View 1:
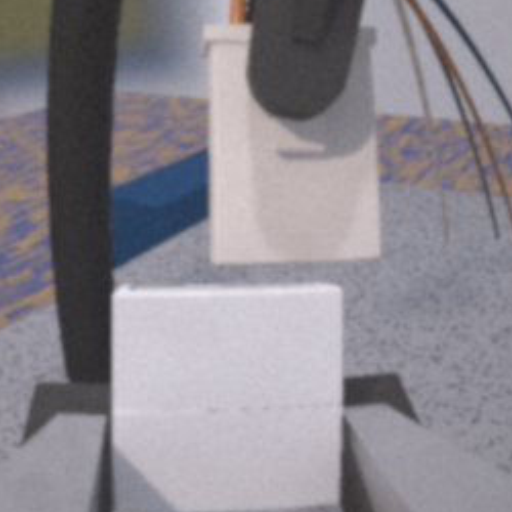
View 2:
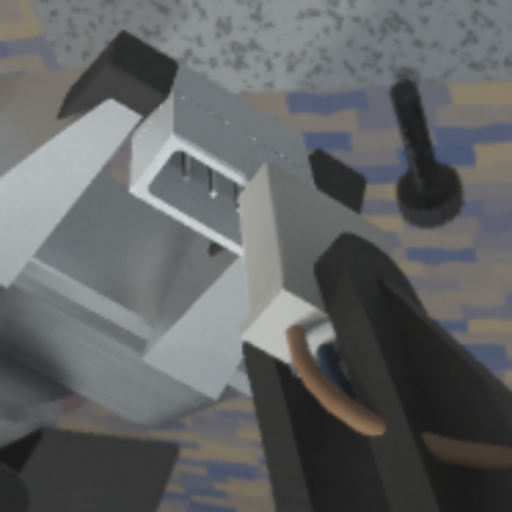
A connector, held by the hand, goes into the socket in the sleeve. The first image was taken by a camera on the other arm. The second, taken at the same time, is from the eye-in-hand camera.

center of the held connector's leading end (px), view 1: [295, 263]
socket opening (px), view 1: [224, 288]
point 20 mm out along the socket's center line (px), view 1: [222, 106]
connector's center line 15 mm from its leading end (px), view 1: [292, 138]
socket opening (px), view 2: [227, 208]
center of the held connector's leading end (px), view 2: [314, 216]
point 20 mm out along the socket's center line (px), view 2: [234, 300]
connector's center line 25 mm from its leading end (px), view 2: [338, 339]
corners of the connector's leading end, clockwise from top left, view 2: [267, 158], [390, 233], [358, 270], [235, 198]
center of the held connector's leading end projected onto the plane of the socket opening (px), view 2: [312, 206]
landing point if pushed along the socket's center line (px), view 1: [295, 282]
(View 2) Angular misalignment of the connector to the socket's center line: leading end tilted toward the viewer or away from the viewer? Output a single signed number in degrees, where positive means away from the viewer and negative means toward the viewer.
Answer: 0
